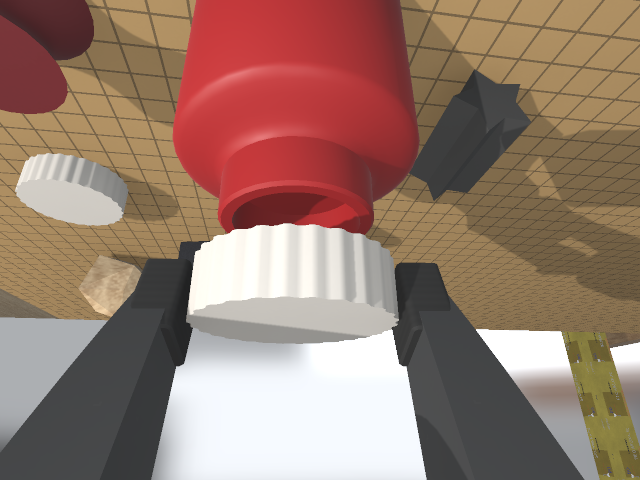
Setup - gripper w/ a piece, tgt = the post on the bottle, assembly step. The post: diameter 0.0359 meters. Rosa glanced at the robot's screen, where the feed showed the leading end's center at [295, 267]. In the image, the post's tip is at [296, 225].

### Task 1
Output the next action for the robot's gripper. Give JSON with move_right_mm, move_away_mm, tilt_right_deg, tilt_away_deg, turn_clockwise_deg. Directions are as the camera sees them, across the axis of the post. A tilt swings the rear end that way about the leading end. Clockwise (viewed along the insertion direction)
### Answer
{"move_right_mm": 0.2, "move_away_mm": -0.2, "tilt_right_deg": 0, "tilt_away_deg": 0, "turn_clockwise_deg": 0}
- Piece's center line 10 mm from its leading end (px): [294, 312]
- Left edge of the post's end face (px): [221, 224]
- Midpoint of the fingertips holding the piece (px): [294, 281]
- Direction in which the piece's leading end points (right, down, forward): [-0.01, -0.91, 0.41]
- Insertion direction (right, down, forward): [-0.01, -0.91, 0.41]
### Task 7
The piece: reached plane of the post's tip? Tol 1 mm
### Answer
No
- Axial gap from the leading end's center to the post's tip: 10 mm
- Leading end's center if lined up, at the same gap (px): [295, 267]
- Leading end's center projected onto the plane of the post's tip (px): [295, 226]
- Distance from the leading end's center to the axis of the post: 0 mm
